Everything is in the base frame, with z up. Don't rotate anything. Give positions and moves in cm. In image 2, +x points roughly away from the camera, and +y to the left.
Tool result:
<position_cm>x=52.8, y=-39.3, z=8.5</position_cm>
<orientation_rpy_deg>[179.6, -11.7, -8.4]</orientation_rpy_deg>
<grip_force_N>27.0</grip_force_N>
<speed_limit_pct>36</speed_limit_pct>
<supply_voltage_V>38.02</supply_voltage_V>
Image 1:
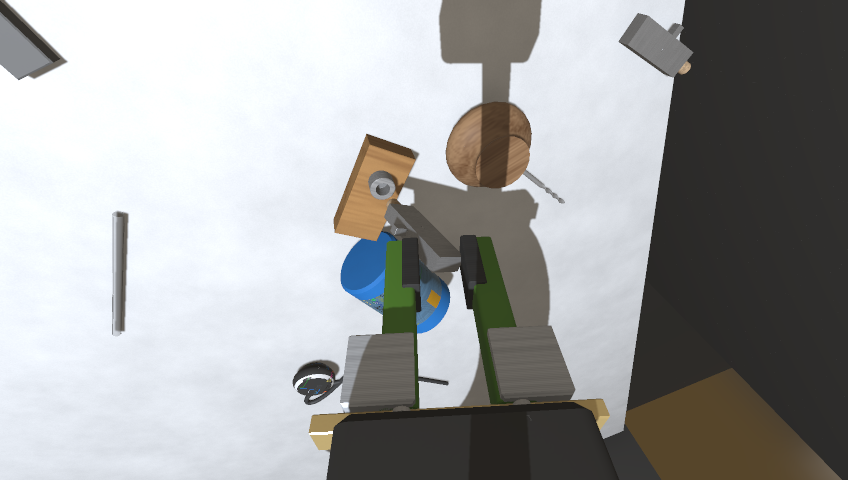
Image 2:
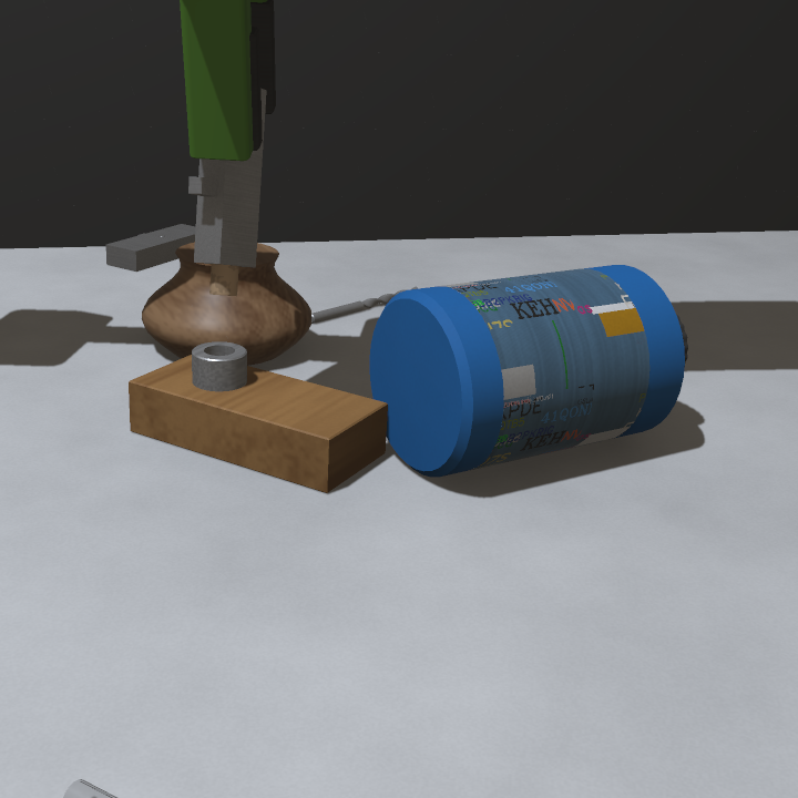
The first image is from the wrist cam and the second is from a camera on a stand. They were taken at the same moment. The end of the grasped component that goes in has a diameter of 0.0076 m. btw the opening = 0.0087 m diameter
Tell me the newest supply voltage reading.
38.02 V

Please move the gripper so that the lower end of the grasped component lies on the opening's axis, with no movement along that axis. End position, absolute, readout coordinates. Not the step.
x=52.6, y=-39.2, z=8.5
